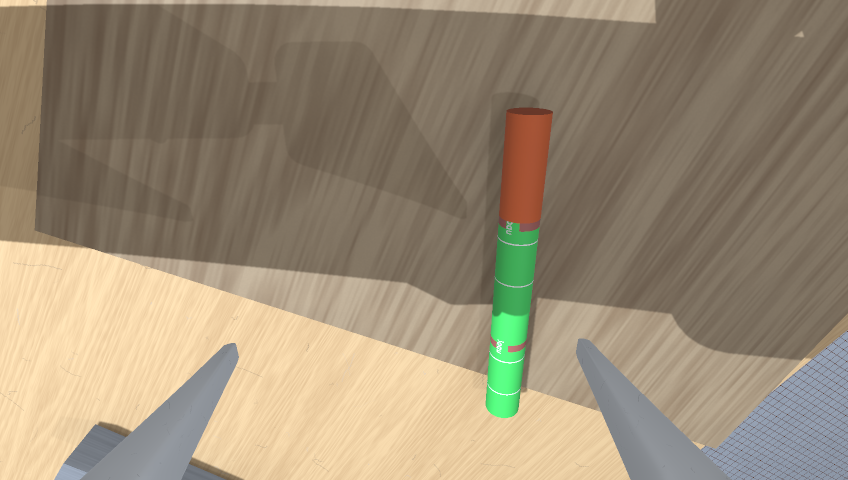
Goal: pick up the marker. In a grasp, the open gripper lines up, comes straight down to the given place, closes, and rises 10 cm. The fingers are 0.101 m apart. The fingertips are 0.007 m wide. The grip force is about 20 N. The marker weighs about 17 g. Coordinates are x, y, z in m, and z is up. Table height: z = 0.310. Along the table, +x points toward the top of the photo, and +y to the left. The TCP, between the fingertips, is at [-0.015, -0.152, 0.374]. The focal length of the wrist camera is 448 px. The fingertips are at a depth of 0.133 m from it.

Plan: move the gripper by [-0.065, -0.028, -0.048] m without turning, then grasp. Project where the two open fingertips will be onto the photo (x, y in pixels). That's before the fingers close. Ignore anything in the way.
[363, 395] and [583, 392]

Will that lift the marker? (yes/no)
no
